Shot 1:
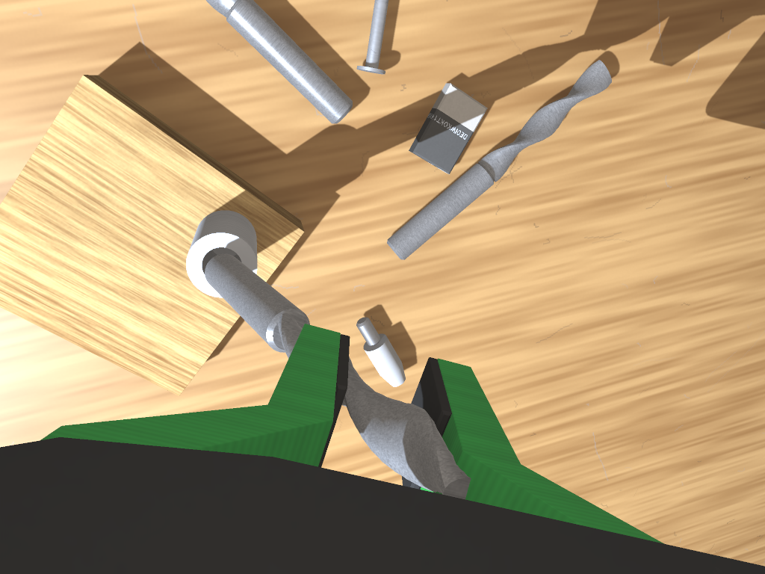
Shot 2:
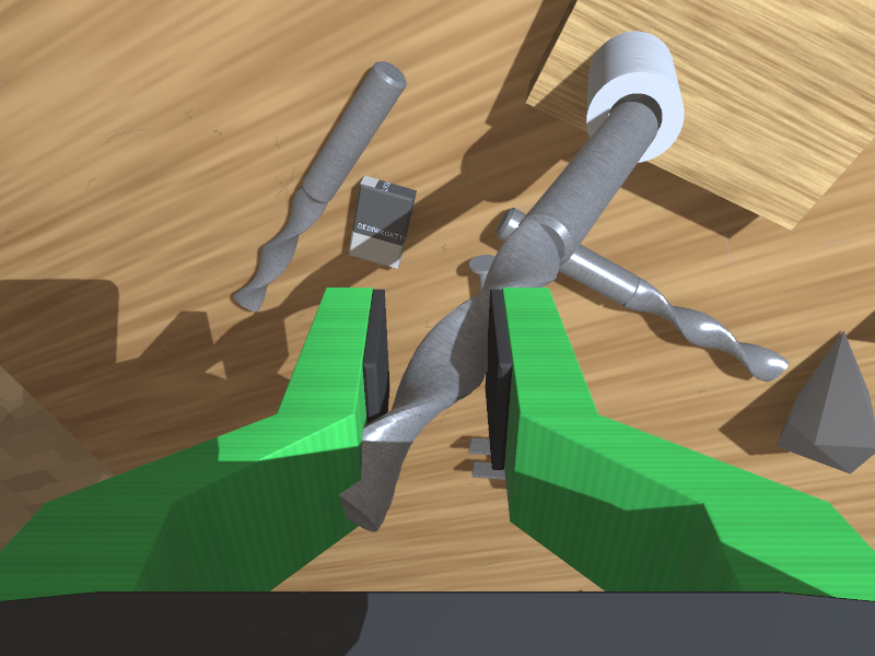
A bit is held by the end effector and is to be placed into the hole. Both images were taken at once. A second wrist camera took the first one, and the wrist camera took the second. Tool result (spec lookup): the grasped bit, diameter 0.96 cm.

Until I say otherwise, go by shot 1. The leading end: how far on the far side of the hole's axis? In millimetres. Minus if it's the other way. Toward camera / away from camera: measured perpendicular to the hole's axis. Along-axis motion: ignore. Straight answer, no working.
0.3
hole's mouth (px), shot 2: (634, 119)
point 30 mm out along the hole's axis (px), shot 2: (641, 190)

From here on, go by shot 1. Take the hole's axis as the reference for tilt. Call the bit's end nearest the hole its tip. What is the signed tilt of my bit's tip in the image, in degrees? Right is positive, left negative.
-20°

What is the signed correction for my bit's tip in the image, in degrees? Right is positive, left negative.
20°
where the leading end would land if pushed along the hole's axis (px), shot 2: (634, 118)
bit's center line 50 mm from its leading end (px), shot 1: (305, 346)

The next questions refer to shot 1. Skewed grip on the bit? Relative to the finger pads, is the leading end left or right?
left
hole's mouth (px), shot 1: (222, 266)
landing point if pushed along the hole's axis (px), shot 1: (222, 267)
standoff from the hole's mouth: 2.7 mm
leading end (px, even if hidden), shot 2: (634, 123)
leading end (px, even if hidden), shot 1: (222, 270)
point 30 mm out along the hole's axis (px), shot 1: (215, 310)
